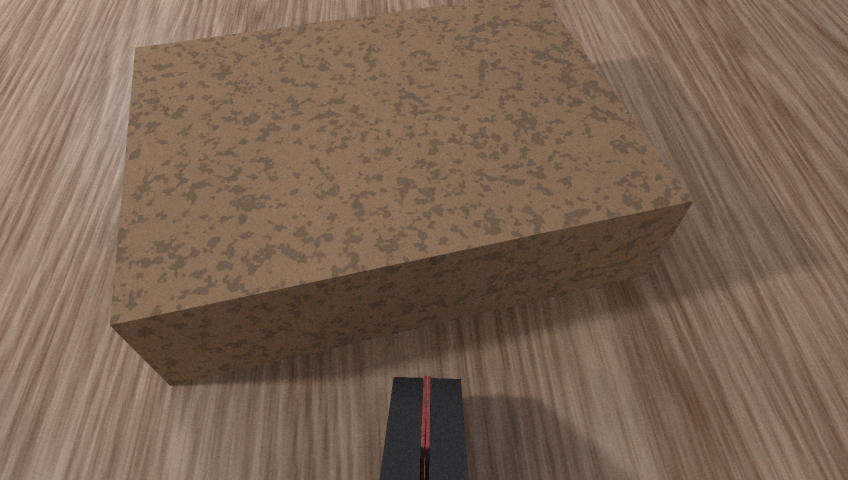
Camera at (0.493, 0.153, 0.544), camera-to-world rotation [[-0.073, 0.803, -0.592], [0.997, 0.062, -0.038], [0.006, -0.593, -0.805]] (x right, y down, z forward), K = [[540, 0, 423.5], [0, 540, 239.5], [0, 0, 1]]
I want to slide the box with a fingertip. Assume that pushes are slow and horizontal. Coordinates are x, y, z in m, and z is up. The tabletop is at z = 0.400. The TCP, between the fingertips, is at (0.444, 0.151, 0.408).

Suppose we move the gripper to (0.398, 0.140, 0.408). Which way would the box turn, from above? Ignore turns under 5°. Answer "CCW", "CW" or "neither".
neither

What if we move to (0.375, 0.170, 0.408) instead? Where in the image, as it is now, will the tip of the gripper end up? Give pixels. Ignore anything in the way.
(496, 203)
